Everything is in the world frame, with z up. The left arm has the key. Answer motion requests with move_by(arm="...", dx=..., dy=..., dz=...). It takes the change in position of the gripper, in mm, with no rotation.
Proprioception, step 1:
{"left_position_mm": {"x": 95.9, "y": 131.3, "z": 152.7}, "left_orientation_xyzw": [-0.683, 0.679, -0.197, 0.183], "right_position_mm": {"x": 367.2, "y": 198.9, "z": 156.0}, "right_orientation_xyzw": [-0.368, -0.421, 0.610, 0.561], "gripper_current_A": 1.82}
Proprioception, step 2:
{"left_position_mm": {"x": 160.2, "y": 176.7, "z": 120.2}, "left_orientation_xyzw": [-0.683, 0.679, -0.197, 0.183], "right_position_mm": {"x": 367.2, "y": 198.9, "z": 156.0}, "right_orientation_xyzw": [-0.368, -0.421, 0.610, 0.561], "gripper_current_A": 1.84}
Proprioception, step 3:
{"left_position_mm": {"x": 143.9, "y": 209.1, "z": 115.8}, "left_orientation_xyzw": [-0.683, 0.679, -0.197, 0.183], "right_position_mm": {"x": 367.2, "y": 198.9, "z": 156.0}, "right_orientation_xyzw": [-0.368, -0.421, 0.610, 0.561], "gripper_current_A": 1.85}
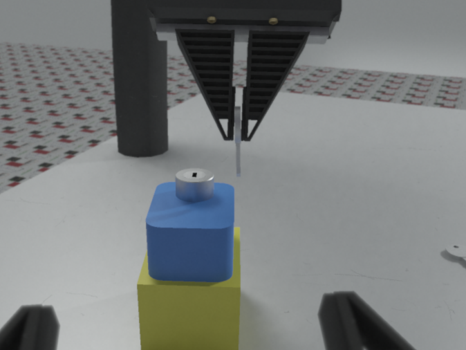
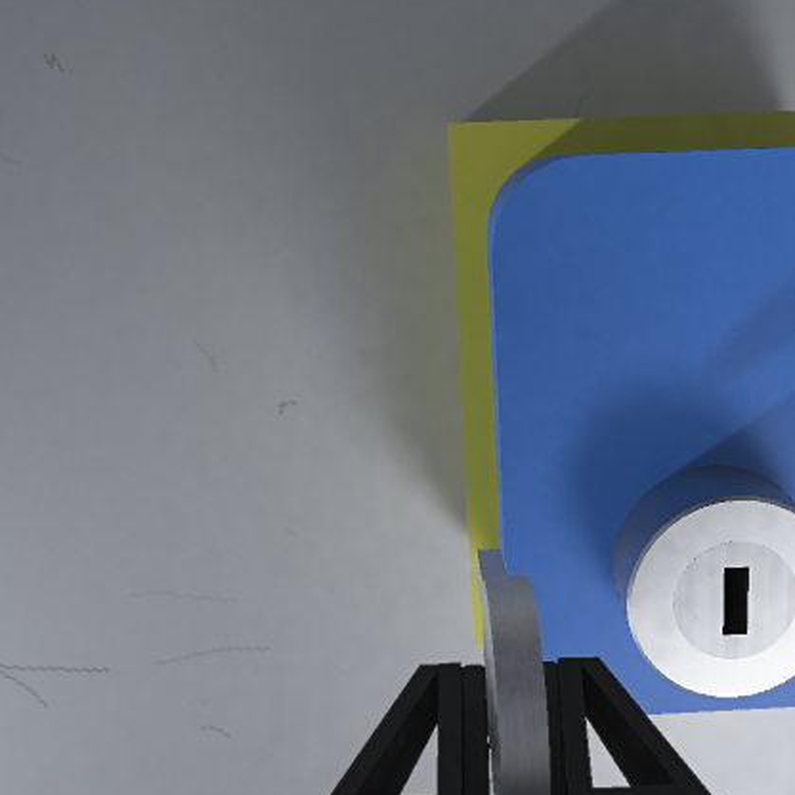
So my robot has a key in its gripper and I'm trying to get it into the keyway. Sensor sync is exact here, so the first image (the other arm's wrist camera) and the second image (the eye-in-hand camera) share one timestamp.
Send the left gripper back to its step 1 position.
move_by(arm="left", dx=-48.0, dy=-77.8, dz=36.9)
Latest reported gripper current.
1.85 A
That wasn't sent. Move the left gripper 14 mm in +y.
move_by(arm="left", dx=0.0, dy=14.0, dz=0.0)
